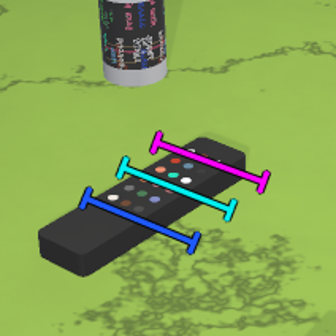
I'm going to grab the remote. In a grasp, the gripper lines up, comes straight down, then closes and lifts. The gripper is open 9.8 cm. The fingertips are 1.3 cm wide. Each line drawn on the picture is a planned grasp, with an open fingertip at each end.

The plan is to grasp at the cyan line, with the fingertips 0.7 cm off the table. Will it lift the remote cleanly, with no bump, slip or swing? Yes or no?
Yes
